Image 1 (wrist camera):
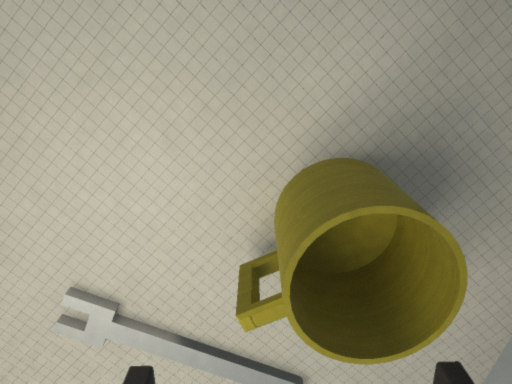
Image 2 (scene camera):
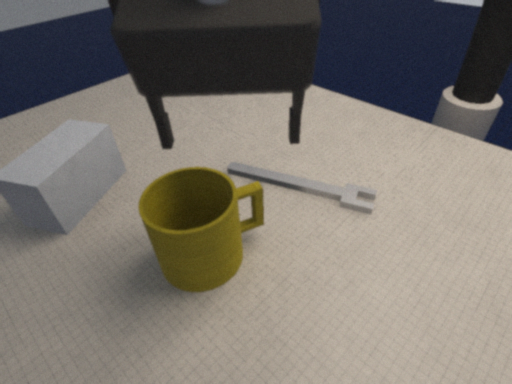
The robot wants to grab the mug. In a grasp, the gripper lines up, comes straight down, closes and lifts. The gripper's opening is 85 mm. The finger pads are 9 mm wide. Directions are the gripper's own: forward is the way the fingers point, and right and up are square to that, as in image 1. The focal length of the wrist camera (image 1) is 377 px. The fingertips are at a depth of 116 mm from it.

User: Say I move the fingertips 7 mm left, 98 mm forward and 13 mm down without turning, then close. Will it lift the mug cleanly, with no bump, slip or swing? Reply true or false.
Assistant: true
